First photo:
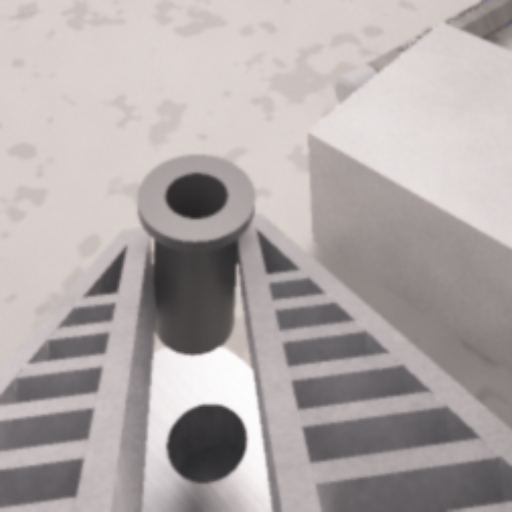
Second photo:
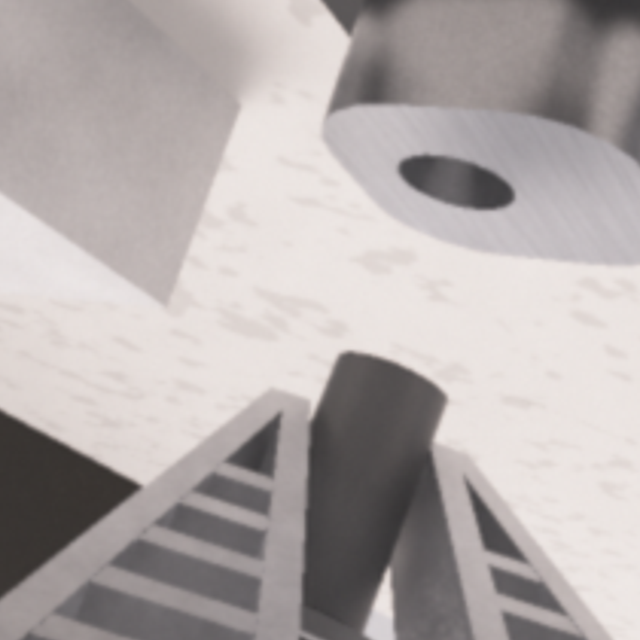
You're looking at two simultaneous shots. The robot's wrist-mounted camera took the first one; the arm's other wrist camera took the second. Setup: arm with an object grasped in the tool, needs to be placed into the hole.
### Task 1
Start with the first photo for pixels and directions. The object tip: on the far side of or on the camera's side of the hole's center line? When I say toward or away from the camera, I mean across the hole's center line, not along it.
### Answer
Far side
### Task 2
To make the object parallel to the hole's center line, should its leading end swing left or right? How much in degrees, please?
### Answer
6 degrees right
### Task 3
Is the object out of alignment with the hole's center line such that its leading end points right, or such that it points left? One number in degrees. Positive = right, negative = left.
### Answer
-6
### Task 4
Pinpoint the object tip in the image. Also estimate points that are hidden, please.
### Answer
(194, 320)
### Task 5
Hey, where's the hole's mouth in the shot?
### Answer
(207, 441)
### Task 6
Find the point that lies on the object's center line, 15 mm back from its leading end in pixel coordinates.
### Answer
(195, 249)
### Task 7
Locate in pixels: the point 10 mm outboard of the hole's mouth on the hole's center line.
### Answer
(201, 400)
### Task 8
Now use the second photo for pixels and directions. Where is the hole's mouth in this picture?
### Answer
(456, 183)
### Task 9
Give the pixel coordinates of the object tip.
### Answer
(392, 378)
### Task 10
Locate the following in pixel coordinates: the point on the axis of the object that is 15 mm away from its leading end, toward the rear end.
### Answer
(335, 524)
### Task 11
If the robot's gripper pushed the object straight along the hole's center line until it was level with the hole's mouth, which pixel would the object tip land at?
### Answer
(441, 202)
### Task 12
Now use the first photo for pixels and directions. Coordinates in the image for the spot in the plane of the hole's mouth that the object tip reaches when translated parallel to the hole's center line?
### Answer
(205, 403)
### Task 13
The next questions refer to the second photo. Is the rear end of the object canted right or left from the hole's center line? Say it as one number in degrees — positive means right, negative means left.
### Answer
-6
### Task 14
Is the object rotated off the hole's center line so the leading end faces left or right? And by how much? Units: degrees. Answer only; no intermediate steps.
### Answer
6 degrees right
